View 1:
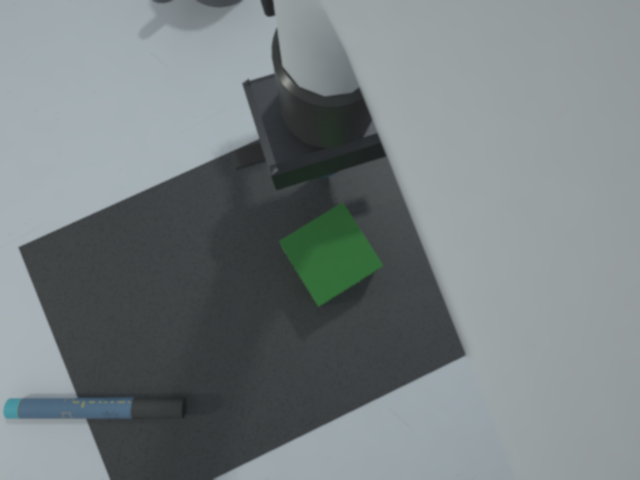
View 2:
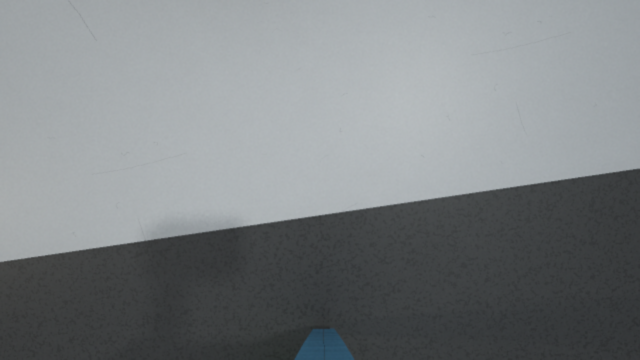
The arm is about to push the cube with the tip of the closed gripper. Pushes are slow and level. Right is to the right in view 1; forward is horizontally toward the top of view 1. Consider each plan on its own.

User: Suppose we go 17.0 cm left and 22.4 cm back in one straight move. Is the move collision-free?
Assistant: No

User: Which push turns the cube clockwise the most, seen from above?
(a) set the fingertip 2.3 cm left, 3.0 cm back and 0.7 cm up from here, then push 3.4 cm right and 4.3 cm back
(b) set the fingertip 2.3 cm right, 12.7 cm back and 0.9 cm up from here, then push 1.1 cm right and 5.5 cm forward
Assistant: (a)

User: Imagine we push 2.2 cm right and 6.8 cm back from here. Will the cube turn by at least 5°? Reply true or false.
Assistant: true

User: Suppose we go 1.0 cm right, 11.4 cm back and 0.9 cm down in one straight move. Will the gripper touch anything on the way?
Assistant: Yes

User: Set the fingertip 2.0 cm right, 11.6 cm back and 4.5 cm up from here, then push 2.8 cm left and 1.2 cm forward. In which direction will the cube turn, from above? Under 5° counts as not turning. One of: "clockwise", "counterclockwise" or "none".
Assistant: clockwise
